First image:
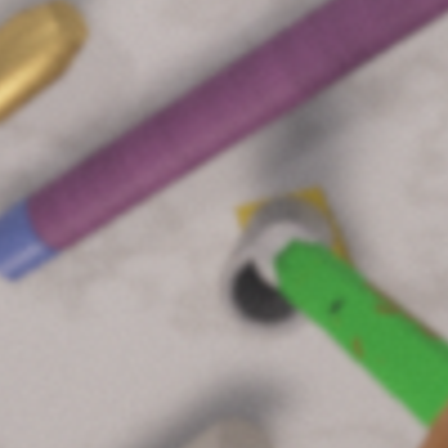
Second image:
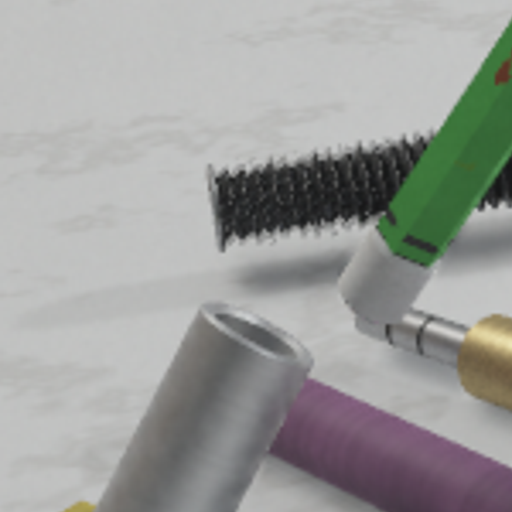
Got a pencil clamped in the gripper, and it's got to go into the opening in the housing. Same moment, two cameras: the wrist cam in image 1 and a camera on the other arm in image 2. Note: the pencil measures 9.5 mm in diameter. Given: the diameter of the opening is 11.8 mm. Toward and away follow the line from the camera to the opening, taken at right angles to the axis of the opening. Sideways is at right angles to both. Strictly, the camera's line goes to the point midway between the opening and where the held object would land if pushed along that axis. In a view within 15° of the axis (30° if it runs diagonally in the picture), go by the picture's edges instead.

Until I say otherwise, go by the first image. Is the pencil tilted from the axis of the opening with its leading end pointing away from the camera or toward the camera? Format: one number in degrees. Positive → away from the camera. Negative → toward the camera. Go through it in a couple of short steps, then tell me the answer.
Leading end at (282, 251)
50 mm back along its center line: (379, 334)
If it were straight, that would be at (236, 362)
The difference has a component of 70.7 px toward the camera
At about 7.31 px/mm, that's 70.7 / 7.31 = 9.7 mm
Its tail end leans asin(9.7 / 50) = 11° that way, so its leading end points away from the camera
So: 11
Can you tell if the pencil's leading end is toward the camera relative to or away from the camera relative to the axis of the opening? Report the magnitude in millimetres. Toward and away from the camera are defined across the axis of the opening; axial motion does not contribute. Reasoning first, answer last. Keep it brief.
The first image: leading end at (282, 251), opening at (267, 292)
The second image: leading end at (368, 303), opening at (258, 331)
Let g be the gap along the axis, d the offset away from the first image's camera, and s the offset to the right in the first image
s ≈ -0.3 mm
In the first image it looks -6.9 mm out along the axis: 0.33 g + 0.94 d = -6.9
In the second image it looks 9.3 mm out along the axis: 0.97 g + 0.08 d - 0.22 s = 9.3
Solving: g = 10.4 mm, d = -11.0 mm
So: Toward, 11.0 mm
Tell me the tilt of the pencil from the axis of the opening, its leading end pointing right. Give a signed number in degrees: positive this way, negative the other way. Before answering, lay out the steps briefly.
Leading end at (282, 251)
50 mm back along its center line: (379, 334)
If it were straight, that would be at (236, 362)
The difference has a component of 121.6 px right
At about 7.86 px/mm, that's 121.6 / 7.86 = 15.5 mm
Its tail end leans asin(15.5 / 50) = 18° that way, so its leading end points left
So: -18
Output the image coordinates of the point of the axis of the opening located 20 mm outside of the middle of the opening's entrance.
(250, 333)
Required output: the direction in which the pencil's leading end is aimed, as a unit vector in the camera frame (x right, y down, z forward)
[-0.36, -0.11, 0.93]
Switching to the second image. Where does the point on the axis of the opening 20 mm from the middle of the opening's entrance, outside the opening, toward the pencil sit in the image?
(331, 193)
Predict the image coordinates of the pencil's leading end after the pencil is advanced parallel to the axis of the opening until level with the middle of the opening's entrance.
(329, 375)
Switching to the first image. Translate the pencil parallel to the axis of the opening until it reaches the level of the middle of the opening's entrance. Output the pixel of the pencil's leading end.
(289, 232)
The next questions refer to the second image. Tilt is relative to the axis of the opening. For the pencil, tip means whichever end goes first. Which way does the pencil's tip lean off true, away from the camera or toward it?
Away
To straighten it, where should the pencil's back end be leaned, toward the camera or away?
It should be leaned away from the camera.
